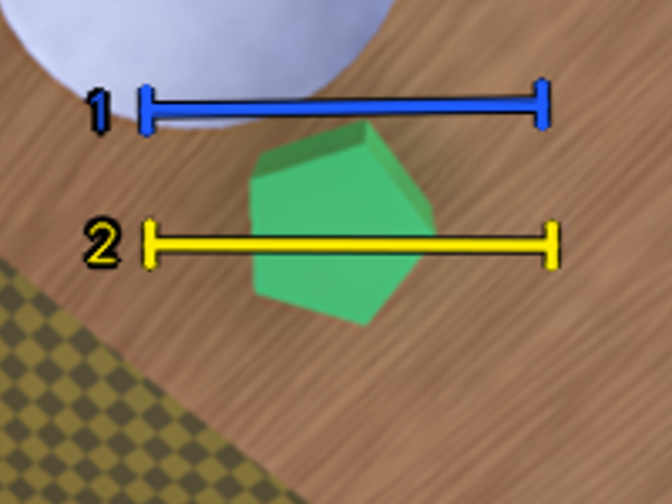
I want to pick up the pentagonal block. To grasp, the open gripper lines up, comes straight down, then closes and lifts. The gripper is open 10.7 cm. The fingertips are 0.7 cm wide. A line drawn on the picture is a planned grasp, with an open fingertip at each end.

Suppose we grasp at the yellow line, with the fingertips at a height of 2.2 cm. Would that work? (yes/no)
yes
